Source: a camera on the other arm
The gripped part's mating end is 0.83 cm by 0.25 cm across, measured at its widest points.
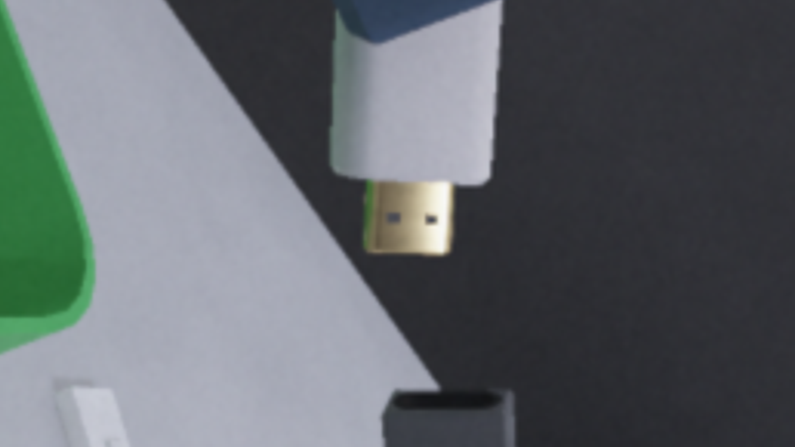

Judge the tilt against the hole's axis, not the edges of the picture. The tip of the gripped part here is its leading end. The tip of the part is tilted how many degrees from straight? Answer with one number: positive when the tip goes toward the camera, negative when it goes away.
+8°

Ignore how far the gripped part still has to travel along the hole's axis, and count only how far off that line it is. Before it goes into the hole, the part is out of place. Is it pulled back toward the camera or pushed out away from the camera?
Pushed out

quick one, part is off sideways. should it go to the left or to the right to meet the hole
to the right

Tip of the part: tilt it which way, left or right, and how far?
7° to the right

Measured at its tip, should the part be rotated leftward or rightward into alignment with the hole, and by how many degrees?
Rightward, 7°

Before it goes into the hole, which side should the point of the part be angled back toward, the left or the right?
It should be angled back toward the right.
